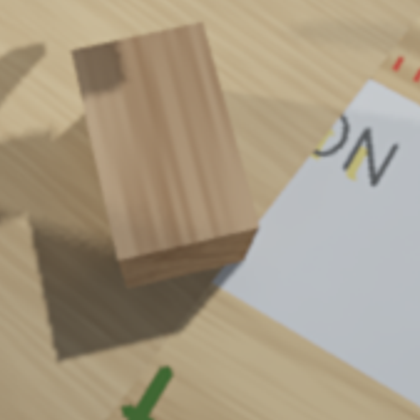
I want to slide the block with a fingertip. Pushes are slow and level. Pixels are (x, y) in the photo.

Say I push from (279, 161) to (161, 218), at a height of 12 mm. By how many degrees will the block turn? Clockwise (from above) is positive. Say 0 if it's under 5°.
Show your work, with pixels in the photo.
In the photo, it goes mostly left.
The center of mass is at (163, 162). Projected to the push's height, it's at (163, 171).
The push's line passes below the center of mass.
Pushing left, below the center of mass, turns it clockwise.
Answer: 41
